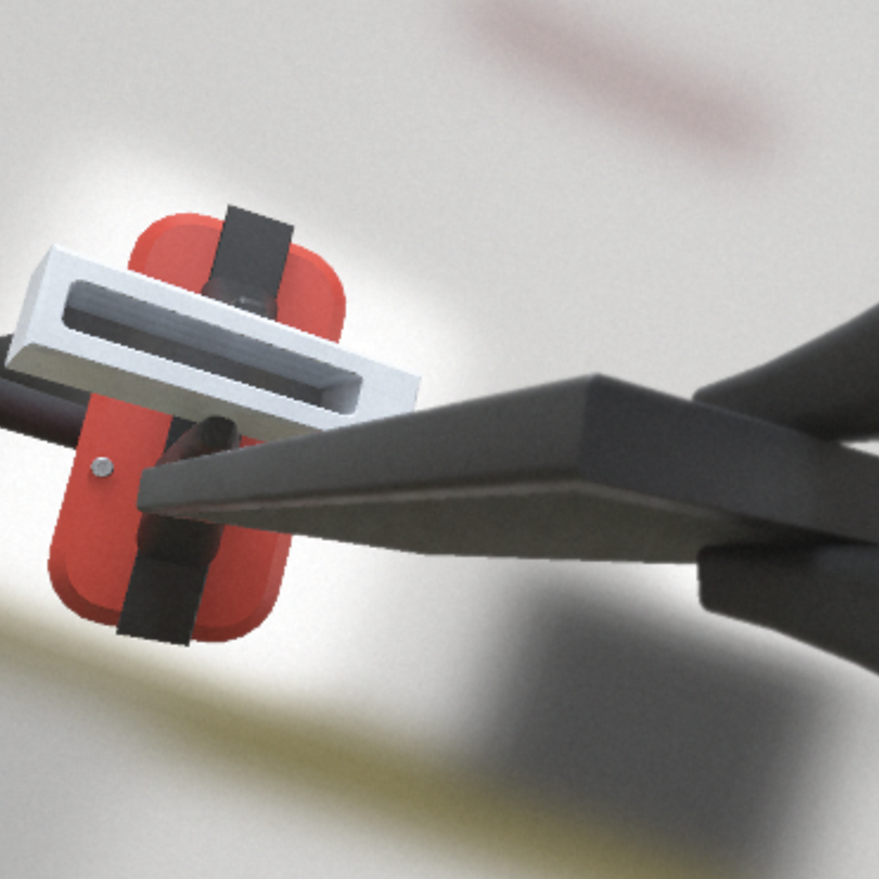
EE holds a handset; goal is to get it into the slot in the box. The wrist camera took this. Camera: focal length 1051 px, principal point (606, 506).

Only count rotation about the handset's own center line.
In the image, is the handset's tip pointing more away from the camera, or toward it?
away

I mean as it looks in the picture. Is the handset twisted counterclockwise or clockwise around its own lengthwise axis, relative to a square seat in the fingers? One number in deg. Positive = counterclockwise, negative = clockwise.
-11

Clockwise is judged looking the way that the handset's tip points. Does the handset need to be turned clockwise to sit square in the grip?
no

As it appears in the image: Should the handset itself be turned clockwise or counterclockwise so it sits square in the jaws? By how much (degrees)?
counterclockwise, 11°

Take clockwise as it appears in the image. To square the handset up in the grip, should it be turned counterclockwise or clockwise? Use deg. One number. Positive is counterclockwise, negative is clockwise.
11
